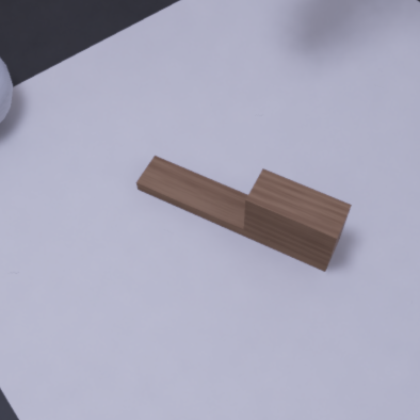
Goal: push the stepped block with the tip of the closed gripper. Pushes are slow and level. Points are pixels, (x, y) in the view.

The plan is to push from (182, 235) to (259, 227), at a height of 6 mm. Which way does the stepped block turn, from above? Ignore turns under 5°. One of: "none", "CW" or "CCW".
CW
